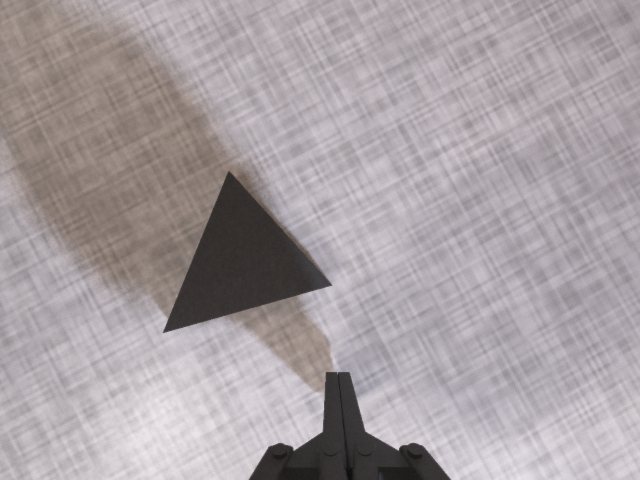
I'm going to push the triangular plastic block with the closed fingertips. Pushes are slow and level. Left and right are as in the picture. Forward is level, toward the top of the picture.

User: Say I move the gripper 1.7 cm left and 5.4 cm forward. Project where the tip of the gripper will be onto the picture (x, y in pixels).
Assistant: (297, 264)

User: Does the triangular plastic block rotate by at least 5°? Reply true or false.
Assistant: true

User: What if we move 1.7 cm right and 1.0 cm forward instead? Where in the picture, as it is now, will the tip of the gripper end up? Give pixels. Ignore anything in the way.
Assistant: (377, 369)
